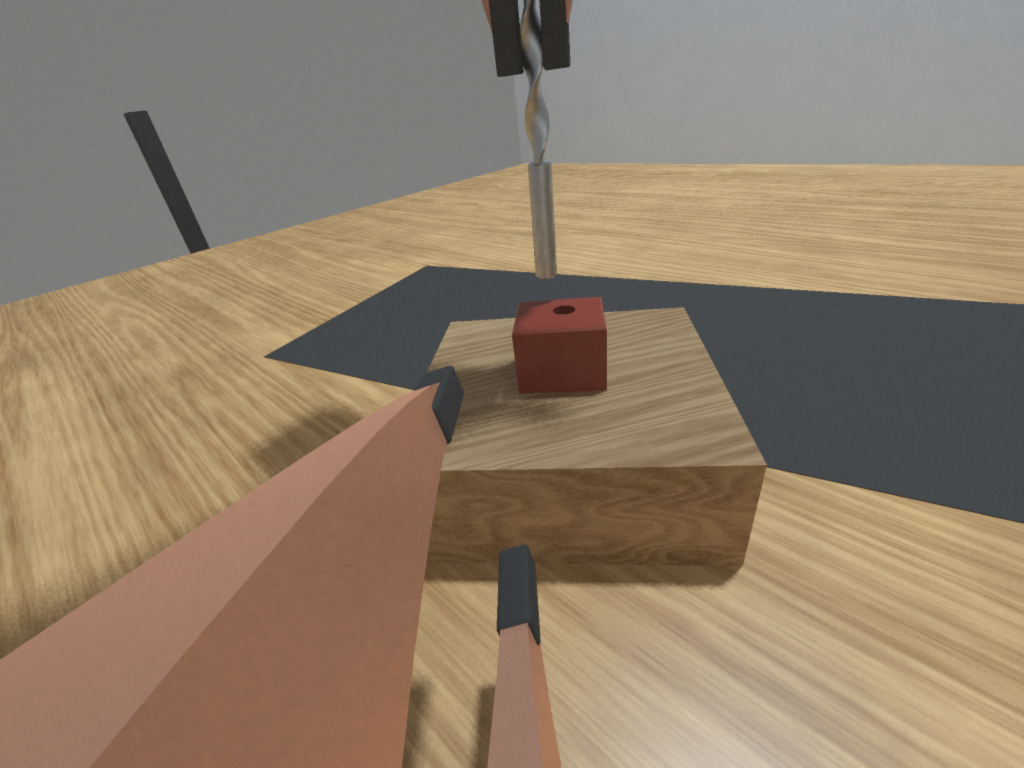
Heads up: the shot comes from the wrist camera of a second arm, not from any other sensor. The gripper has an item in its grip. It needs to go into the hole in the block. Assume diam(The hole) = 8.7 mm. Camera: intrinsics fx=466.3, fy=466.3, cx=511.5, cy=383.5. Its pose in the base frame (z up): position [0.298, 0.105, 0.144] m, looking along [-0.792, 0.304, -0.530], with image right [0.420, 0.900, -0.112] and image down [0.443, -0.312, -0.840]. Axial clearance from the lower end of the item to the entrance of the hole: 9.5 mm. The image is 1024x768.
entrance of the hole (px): (563, 309)
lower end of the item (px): (546, 276)
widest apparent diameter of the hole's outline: 23 px
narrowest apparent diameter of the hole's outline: 9 px
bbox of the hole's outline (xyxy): [552, 305, 575, 314]
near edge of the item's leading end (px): (546, 279)
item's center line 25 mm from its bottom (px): (542, 210)
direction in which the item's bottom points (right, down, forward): [0.10, 0.86, 0.51]
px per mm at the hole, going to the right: 2.6
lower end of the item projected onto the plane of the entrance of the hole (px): (548, 298)

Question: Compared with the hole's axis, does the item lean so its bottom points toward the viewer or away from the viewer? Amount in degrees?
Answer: 1.7° toward

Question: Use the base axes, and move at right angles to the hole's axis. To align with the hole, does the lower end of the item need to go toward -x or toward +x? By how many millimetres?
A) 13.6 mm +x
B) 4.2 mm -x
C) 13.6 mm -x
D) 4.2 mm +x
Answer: A

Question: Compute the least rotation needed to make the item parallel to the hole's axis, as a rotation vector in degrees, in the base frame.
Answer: [1, 1, 0]

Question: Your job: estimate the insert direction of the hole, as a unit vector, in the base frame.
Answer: [0.00, 0.00, -1.00]

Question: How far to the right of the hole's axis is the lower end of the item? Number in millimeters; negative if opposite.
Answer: -5.8

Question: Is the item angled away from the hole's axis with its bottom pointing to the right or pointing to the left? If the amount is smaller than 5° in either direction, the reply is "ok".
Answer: ok

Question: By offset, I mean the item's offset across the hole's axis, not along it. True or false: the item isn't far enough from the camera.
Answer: False

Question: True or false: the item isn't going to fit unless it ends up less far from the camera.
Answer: True
